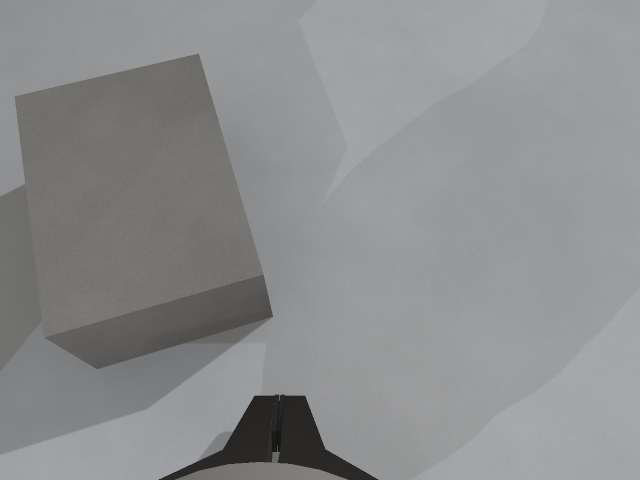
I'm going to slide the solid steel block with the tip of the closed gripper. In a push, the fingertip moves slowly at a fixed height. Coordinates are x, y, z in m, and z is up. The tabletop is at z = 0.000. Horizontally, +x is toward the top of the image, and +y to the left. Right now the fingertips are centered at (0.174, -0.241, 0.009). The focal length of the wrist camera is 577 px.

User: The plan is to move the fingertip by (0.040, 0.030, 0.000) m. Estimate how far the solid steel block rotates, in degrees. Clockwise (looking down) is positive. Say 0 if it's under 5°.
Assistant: 0

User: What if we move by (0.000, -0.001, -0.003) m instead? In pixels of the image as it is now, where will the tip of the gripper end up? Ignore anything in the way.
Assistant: (283, 406)
